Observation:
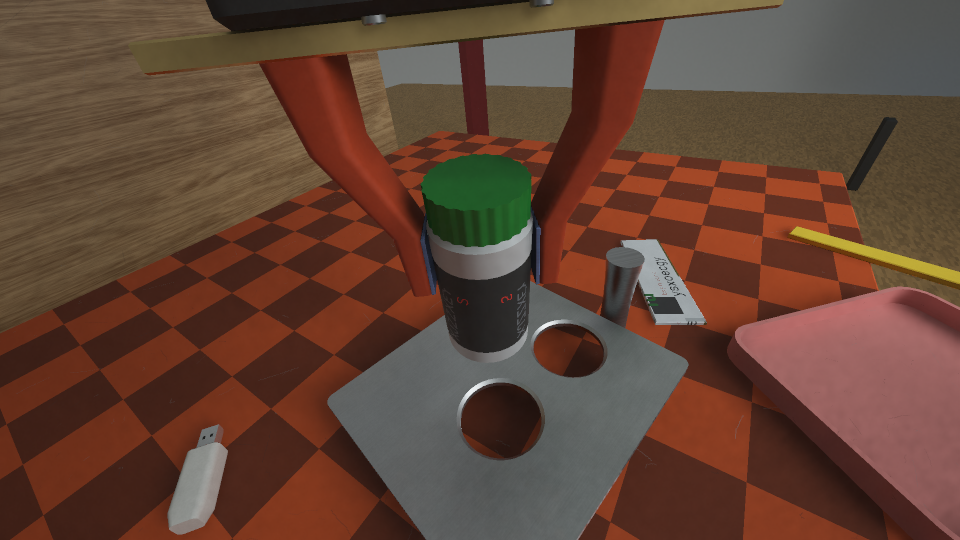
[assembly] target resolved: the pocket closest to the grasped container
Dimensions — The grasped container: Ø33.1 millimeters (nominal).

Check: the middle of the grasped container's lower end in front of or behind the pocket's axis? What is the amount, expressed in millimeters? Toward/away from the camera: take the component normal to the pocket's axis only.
behind, 13 mm
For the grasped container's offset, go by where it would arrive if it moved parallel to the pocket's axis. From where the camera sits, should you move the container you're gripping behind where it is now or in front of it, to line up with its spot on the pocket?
In front
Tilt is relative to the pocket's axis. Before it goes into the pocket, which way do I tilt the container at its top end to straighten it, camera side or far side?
Far side
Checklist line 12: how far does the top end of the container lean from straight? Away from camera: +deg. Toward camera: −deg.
-7°
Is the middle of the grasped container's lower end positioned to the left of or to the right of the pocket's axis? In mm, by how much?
left, 2 mm
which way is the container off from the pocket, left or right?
left
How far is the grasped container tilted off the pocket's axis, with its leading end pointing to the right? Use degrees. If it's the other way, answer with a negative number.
-1
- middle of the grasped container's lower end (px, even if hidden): (488, 330)
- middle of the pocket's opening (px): (500, 415)
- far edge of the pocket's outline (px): (496, 380)
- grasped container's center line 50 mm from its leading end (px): (480, 238)
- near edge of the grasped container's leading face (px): (491, 360)
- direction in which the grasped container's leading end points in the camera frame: [0.07, 0.72, 0.69]
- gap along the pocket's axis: 42 mm
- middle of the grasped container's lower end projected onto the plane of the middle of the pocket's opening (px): (494, 390)
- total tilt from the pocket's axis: 7 degrees
